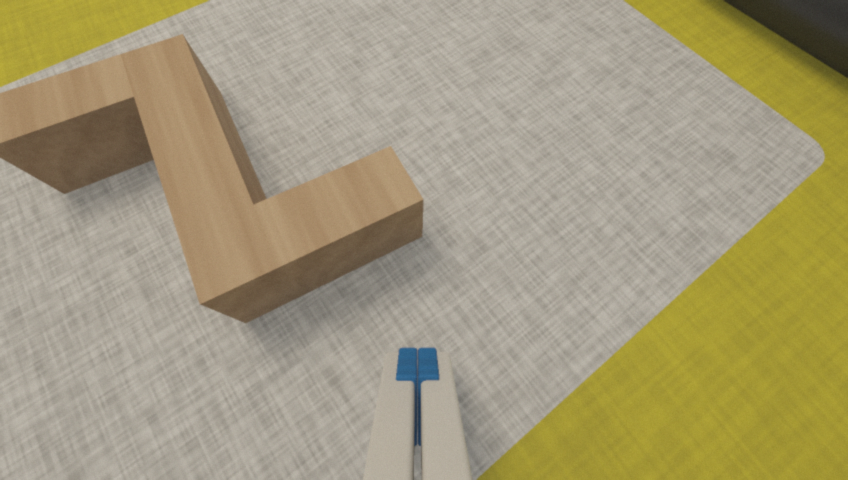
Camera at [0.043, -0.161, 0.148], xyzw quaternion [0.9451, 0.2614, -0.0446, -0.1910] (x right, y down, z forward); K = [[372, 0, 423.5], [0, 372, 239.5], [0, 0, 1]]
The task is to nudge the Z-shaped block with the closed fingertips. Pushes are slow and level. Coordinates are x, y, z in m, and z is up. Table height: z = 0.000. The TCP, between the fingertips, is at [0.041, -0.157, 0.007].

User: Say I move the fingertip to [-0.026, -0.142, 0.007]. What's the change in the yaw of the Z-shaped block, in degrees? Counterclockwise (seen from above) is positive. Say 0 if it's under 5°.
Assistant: 0

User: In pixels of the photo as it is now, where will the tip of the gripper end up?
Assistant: [295, 255]
